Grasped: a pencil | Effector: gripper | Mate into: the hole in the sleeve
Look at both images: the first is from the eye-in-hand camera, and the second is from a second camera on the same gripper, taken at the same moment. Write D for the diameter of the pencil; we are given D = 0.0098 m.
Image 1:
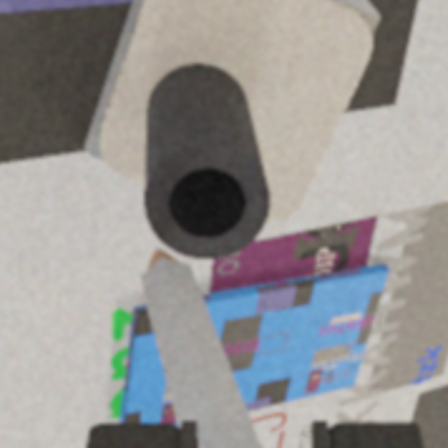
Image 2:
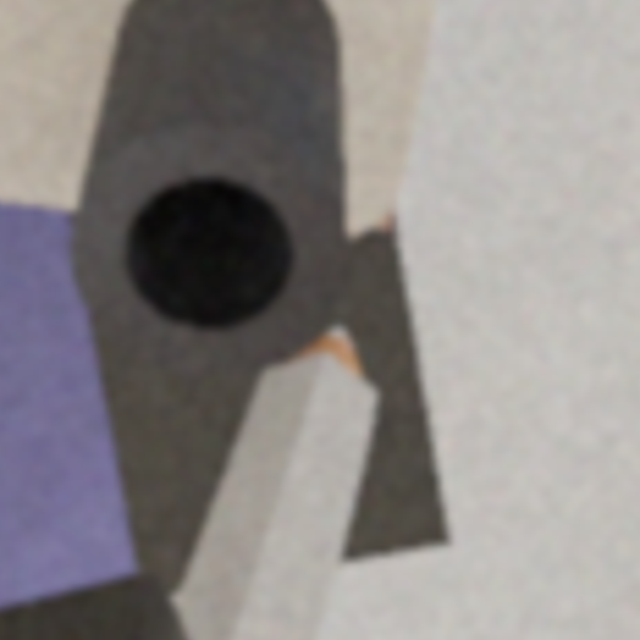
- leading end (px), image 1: [157, 249]
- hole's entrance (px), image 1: [207, 203]
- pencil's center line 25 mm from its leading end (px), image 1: [175, 306]
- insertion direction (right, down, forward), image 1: [-0.08, -0.52, 0.85]
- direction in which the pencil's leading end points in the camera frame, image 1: [-0.20, -0.42, 0.89]
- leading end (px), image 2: [339, 334]
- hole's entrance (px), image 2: [208, 255]
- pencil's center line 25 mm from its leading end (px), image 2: [299, 462]
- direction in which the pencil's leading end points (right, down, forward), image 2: [0.22, -0.43, 0.87]
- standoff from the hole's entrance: 0.2 mm
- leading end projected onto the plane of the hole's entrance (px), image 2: [339, 333]
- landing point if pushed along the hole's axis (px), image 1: [157, 248]

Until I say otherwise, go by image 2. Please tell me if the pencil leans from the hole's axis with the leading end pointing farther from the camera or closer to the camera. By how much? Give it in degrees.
5.2° farther

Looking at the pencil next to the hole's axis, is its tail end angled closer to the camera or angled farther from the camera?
closer

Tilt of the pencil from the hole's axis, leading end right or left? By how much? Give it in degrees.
7.4° right

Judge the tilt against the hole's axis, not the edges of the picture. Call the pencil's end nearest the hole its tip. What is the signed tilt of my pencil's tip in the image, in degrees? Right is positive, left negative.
7.4°

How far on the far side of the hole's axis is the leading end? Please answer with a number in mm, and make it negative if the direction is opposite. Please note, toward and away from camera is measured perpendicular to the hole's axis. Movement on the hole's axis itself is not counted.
6.8

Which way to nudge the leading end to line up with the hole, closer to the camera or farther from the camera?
closer

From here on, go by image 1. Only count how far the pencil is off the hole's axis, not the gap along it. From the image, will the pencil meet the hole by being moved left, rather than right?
No
